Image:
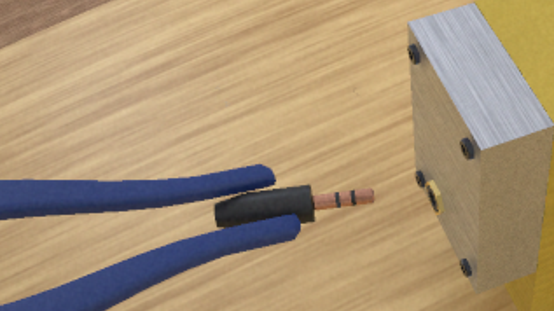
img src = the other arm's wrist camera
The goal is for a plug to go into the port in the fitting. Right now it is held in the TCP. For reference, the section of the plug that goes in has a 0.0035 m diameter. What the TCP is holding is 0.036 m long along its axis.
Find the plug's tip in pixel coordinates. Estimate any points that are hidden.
(374, 195)

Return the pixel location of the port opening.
(432, 198)

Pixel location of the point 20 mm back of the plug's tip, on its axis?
(286, 206)

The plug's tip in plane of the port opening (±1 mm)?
no

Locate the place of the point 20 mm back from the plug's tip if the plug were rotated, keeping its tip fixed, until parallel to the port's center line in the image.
(289, 224)

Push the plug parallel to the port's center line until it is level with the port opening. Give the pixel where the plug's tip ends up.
(455, 167)

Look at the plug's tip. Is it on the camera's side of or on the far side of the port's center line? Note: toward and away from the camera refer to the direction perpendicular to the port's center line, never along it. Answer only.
camera's side

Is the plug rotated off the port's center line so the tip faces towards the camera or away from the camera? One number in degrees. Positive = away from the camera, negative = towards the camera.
-8

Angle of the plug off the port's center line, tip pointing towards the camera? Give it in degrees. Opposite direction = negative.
8

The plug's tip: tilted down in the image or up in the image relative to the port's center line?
down

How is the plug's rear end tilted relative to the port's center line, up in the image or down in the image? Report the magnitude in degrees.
12 deg up

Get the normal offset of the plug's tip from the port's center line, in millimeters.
36
